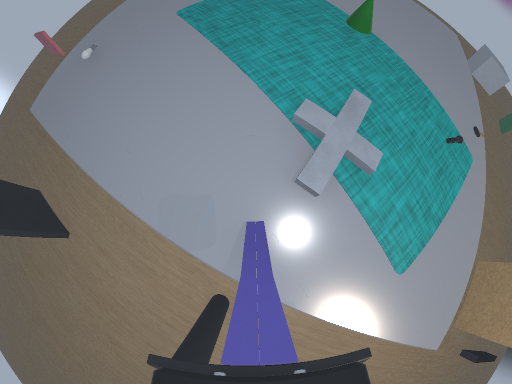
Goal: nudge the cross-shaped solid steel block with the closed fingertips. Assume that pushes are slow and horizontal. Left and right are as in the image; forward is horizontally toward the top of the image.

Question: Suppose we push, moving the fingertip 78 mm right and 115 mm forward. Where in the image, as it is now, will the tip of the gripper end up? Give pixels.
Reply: (330, 109)

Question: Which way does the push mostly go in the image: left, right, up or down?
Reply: up

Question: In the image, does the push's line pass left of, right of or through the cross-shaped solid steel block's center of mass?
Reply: Left of it

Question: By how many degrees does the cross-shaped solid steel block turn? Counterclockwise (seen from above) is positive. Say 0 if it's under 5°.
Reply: -23
